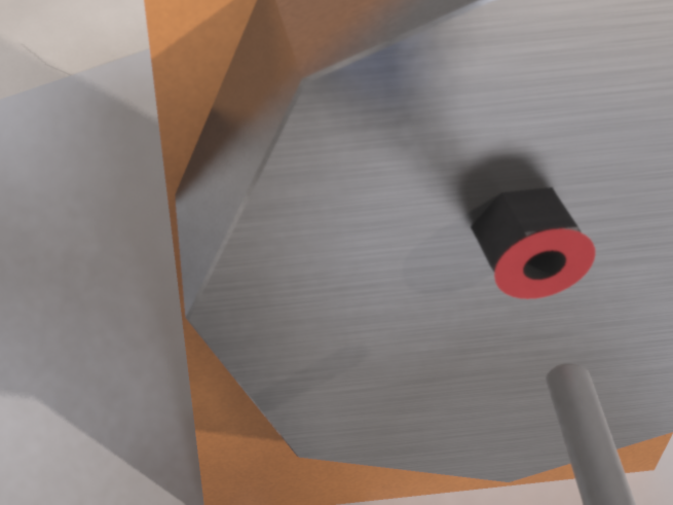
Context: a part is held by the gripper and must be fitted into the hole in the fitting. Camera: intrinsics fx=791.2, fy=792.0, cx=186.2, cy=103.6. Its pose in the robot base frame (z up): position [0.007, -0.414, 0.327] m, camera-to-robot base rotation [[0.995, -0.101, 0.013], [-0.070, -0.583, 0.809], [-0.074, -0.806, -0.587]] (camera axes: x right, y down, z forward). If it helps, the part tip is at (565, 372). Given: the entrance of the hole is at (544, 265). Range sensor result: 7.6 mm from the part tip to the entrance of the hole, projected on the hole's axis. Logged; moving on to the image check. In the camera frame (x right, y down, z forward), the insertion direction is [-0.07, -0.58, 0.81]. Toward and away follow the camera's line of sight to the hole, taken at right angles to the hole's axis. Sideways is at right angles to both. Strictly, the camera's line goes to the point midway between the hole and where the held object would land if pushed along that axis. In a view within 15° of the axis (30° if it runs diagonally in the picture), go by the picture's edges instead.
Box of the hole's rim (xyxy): [522, 249, 566, 279]
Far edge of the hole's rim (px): (550, 277)
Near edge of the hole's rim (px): (537, 252)
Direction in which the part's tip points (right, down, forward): [0.10, -0.60, 0.79]
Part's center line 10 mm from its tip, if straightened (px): (618, 471)
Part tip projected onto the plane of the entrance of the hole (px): (532, 309)
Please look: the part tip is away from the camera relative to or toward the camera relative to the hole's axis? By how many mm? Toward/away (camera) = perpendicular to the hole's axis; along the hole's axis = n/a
6.0 mm away
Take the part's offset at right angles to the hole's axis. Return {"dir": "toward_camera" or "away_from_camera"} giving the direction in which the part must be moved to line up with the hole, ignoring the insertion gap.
{"dir": "toward_camera"}
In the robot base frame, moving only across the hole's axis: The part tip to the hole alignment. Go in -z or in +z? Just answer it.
+z
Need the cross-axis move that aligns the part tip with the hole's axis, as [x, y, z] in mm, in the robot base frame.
[-0.1, 0.0, 6.8]
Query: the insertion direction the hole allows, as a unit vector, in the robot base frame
[0.00, 1.00, 0.00]
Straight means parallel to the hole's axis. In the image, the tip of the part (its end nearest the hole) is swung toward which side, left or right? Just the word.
right
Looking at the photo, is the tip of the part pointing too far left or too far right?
It's pointing too far right.
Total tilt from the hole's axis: 10°
